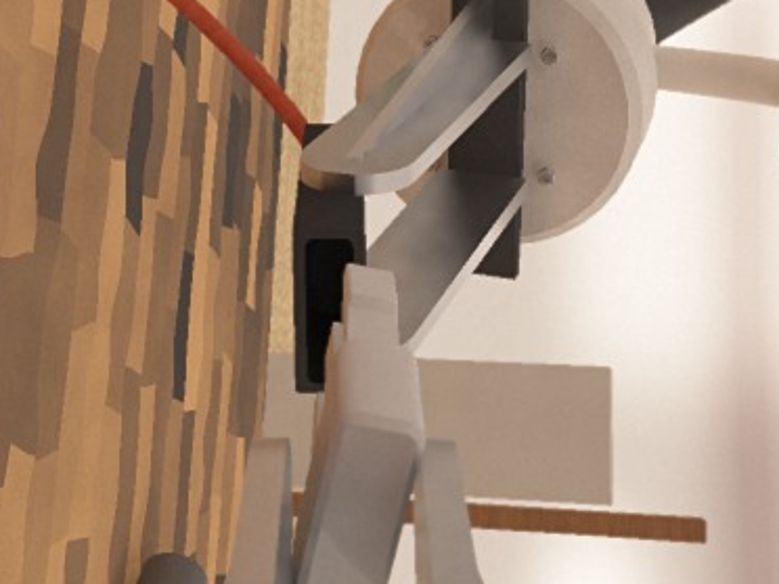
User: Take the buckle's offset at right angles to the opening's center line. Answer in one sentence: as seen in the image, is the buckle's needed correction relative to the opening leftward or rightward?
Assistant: Its needed correction is leftward.
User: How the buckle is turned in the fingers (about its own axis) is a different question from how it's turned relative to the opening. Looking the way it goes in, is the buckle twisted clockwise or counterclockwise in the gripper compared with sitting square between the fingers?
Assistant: It's twisted clockwise in the gripper.
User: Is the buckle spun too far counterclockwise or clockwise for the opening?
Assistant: Clockwise
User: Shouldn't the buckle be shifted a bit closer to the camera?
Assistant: No
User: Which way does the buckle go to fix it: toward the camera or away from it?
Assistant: Away from the camera, 12 mm.
